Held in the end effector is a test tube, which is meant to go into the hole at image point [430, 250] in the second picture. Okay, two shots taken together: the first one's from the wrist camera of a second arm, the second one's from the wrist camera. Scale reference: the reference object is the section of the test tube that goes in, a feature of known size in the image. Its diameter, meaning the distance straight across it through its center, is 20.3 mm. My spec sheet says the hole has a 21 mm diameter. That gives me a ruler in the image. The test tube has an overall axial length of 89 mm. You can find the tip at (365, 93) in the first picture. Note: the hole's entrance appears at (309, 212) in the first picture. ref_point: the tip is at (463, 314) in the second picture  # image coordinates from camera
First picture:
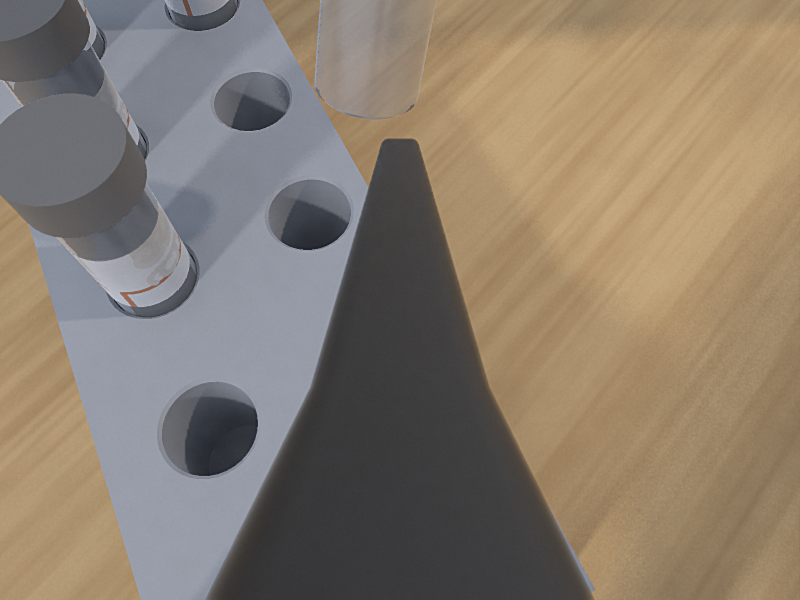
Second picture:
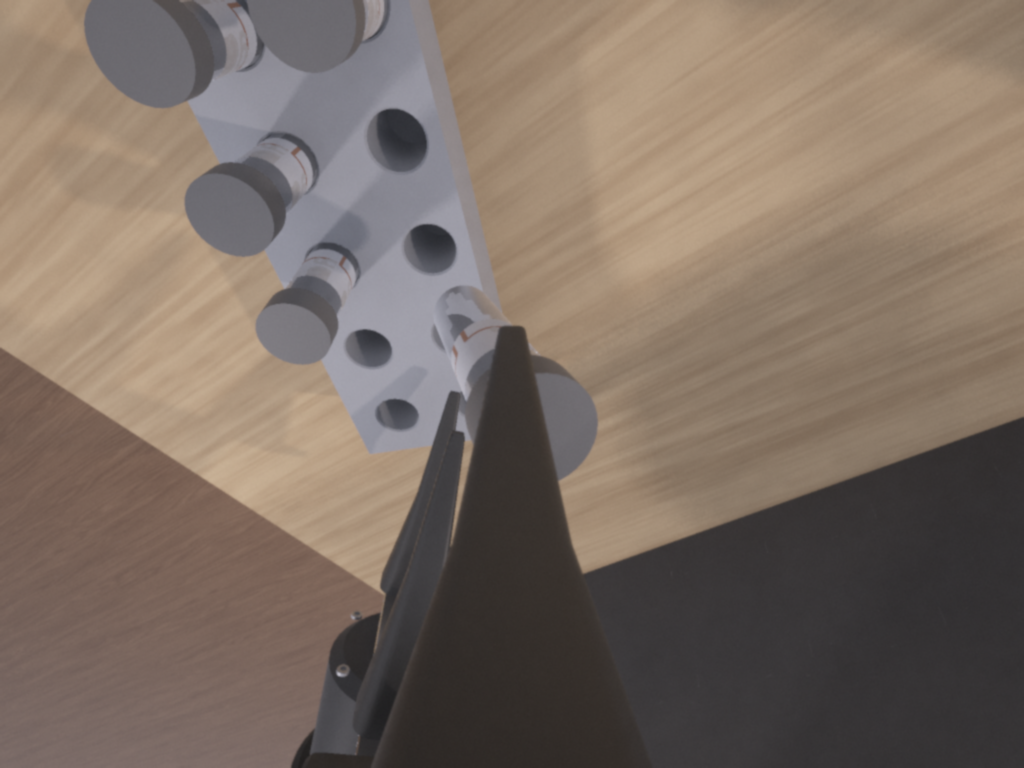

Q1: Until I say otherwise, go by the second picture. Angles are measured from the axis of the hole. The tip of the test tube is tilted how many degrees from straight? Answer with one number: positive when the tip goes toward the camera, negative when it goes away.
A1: -19.2°
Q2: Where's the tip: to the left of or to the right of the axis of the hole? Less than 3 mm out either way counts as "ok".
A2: right
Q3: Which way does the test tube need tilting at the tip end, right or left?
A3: Right
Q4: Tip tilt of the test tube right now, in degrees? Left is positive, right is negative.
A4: +9.3°
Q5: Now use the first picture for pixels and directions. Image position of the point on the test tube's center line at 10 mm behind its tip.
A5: (372, 45)
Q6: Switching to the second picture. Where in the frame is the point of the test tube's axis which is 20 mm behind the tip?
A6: (473, 330)
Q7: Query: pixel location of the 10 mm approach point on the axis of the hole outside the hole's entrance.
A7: (426, 261)
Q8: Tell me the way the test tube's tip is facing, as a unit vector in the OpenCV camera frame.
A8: [-0.24, -0.37, 0.90]
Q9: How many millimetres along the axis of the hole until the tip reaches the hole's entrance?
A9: 42.2 mm
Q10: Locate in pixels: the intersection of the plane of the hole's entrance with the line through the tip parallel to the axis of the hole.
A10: (470, 259)
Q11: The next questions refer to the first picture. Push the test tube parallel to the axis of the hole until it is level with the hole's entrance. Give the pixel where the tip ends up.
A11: (374, 210)
